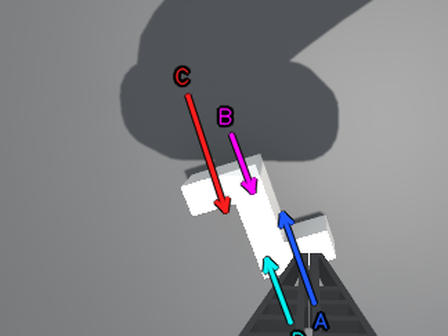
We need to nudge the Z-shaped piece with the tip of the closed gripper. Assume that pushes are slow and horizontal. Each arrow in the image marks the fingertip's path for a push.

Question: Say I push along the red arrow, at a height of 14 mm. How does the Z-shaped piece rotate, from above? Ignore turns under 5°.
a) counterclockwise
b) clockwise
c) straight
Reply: a
